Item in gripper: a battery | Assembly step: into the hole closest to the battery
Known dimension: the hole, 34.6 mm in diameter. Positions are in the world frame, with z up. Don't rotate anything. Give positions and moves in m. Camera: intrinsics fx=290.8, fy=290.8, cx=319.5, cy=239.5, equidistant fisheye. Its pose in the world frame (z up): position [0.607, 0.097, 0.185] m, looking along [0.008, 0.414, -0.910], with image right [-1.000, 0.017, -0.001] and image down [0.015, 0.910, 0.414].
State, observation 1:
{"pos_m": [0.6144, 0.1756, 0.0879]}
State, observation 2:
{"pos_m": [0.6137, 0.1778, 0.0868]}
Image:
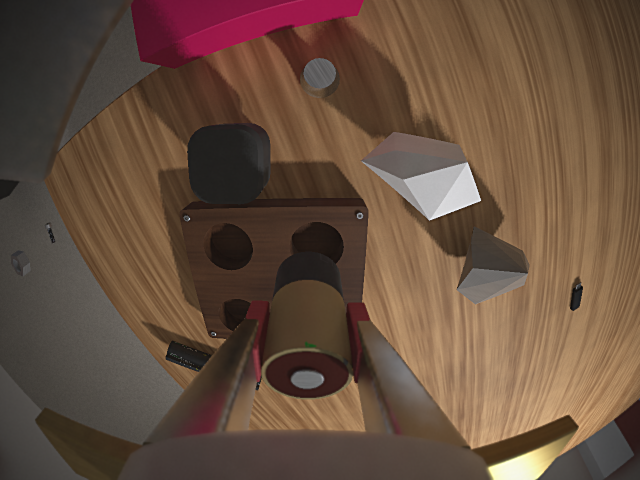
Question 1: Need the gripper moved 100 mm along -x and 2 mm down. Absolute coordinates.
[0.5137, 0.1778, 0.0848]

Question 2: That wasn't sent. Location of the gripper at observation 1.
[0.6144, 0.1756, 0.0879]

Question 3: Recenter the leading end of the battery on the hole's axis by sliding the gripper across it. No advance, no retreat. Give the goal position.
[0.6100, 0.1788, 0.0868]
